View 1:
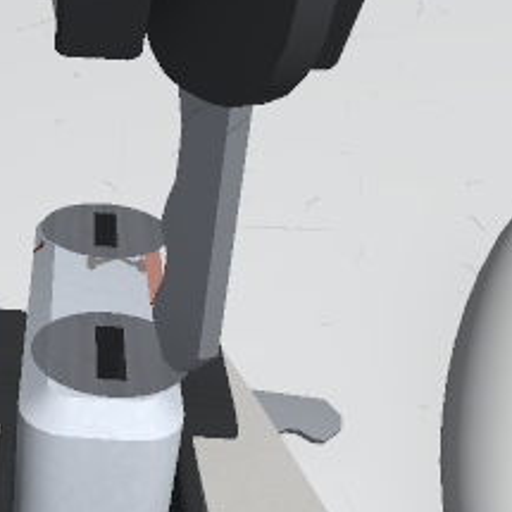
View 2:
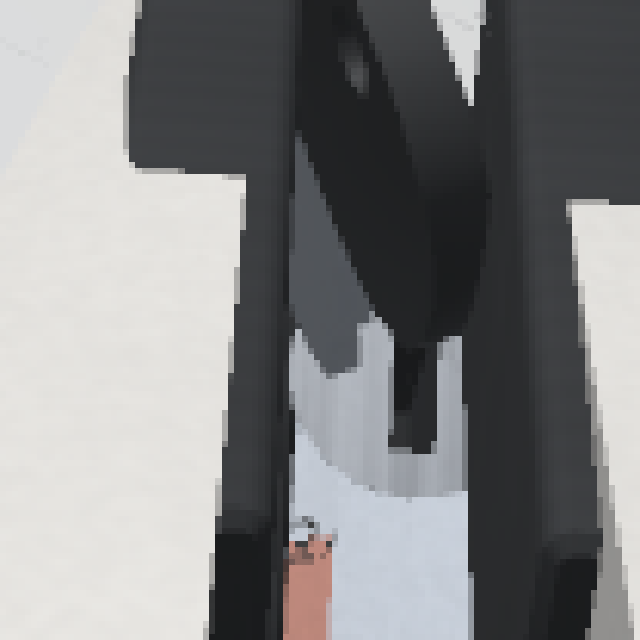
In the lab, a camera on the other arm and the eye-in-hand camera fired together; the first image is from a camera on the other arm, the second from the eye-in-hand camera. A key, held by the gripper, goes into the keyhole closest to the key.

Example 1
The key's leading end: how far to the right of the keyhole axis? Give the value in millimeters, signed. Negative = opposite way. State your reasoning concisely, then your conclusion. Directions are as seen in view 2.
Tip at x=313, y=321, keyhole at x=414, y=373
Gap along the axis ≈ 0.7 mm
Pushed straight in, it lands at x=313, y=325
Its miss has a component of 108.9 px to the left
Scale that way ≈ 17.56 px/mm
Offset = 108.9 / 17.56 = 6.2 mm
=> -6.2
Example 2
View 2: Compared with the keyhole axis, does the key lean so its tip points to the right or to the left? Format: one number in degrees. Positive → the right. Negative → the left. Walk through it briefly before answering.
Tip at x=313, y=321
30 mm back along its center line: x=359, y=132
If it were straight, that would be at x=341, y=115
The difference has a component of 20.5 px to the right
At about 21.7 px/mm, that's 20.5 / 21.7 = 0.9 mm
Its tail end leans asin(0.9 / 30) = 2° that way, so its tip points to the left
=> -2
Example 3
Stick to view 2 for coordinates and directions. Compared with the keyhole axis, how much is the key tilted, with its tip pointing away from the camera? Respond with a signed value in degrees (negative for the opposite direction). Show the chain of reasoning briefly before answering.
If it were straight, the key would be seen about 18° from end-on
It's seen about 17° from end-on
Its tail end leans 18 - 17 = 1° nearer to the camera, so its tip points further from the camera
=> 1
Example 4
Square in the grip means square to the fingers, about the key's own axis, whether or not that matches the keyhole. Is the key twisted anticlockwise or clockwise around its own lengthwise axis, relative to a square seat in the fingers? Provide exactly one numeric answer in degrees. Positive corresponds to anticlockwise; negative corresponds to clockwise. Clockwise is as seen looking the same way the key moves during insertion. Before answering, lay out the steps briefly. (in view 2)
Across its tip, its midline runs from x=298, y=326 to x=329, y=316
Square in the fingers, that would run from x=297, y=320 to x=330, y=322
So it's rolled about 24° anticlockwise
=> 24
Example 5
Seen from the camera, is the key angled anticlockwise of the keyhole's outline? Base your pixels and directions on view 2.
Yes
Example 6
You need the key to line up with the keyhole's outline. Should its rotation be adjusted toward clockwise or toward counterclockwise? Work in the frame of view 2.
It should be adjusted toward clockwise.
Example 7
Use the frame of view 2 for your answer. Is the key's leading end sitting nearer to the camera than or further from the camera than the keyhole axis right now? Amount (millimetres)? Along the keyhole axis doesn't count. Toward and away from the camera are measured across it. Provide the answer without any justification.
1.5 mm further
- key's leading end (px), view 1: x=179, y=364
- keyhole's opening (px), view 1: x=110, y=352
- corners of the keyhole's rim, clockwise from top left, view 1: x=95, y=325, x=123, y=327, x=126, y=381, x=96, y=379
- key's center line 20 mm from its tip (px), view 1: x=205, y=140
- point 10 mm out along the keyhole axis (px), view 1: x=121, y=251
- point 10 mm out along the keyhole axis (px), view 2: x=429, y=317
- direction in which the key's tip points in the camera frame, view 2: [-0.05, 0.40, 0.92]
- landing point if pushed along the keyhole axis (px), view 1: x=178, y=370
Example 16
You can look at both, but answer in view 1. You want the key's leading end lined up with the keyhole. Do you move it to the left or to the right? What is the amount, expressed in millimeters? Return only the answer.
6.2 mm left
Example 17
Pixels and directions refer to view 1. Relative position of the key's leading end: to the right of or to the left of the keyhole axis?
right
